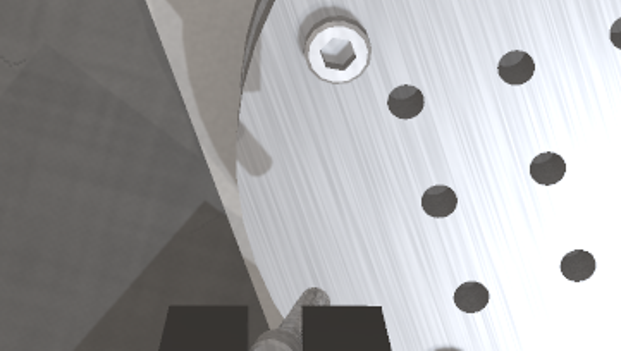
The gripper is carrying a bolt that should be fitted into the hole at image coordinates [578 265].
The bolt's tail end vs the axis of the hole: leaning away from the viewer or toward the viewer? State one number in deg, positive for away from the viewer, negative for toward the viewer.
-17

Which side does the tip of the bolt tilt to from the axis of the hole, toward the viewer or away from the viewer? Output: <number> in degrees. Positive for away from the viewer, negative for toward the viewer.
+17

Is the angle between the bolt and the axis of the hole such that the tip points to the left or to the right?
Right

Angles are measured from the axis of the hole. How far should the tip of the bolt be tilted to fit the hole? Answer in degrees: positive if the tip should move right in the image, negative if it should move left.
-9°

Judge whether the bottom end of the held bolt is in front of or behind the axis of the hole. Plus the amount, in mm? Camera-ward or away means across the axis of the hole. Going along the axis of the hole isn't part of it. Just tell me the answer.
10.4 mm in front

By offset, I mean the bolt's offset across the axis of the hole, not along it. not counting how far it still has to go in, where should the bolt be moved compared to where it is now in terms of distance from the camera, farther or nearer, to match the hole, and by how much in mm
farther, 10.4 mm
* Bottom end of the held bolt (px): (315, 302)
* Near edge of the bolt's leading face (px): (312, 286)
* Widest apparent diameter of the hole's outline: 36 px
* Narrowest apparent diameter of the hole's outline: 32 px
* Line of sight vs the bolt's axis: 21°
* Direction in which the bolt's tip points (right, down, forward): [0.24, 0.02, 0.97]
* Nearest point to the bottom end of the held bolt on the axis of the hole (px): (609, 335)
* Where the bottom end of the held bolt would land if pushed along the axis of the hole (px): (311, 235)
